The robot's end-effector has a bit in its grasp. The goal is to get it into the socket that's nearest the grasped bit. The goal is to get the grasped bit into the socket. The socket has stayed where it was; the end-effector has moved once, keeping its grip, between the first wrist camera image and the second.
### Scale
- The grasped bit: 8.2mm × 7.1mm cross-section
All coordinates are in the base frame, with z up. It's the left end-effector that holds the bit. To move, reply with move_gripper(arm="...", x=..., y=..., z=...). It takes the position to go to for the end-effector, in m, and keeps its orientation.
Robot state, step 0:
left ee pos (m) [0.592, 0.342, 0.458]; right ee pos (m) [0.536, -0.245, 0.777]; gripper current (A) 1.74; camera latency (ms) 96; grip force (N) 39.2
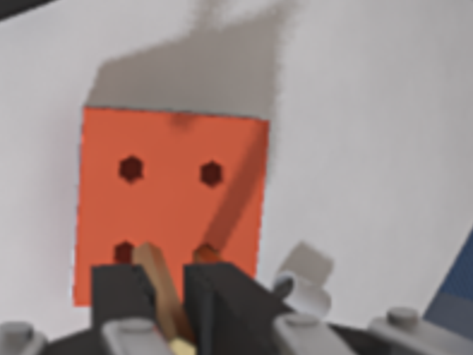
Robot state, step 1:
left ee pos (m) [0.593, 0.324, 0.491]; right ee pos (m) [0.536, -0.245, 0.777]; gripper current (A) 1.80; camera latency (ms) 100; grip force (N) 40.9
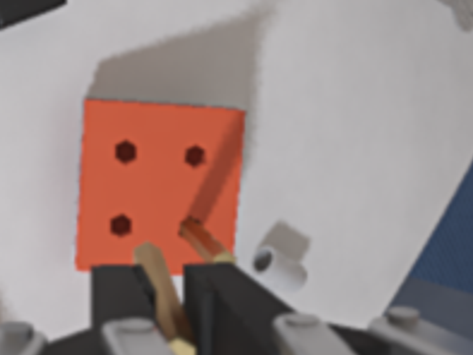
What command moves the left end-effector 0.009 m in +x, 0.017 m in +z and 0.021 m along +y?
move_gripper(arm="left", x=0.602, y=0.345, z=0.508)

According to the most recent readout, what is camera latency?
100 ms
